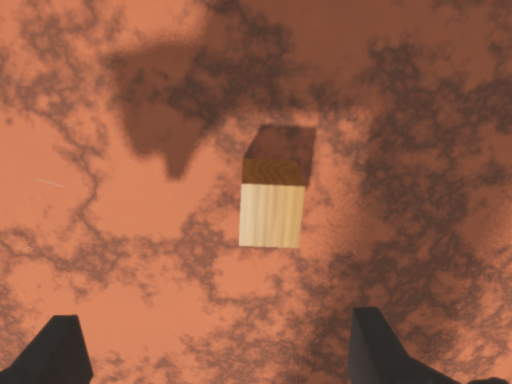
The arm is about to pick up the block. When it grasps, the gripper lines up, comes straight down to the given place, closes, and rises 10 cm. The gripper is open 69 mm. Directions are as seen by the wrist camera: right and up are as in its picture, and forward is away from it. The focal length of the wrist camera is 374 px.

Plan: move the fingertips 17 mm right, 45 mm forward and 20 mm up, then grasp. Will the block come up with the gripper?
Yes.
